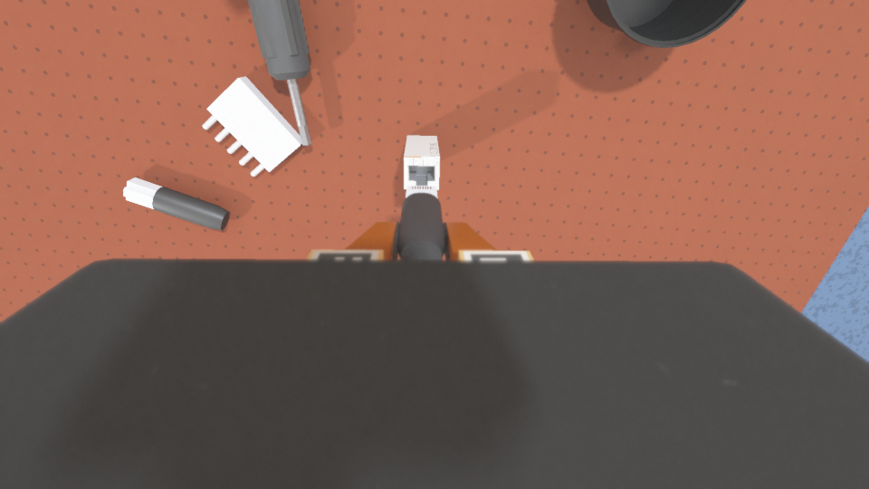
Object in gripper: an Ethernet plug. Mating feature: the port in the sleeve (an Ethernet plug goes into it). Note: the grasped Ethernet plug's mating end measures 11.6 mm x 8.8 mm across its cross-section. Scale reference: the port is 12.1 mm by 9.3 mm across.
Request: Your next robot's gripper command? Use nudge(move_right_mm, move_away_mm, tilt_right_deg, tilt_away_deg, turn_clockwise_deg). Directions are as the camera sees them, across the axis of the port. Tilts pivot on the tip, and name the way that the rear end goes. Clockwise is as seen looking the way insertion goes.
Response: nudge(0.0, 0.0, 0, 0, 0)

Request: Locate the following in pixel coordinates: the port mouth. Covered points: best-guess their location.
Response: (421, 173)

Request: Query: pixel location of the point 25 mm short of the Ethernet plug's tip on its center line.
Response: (421, 219)

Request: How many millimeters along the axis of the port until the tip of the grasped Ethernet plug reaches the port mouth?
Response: 26.4 mm

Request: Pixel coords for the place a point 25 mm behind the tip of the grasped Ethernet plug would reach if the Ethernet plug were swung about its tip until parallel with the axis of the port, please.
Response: (421, 219)

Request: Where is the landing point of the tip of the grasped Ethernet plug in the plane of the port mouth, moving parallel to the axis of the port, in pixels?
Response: (421, 173)
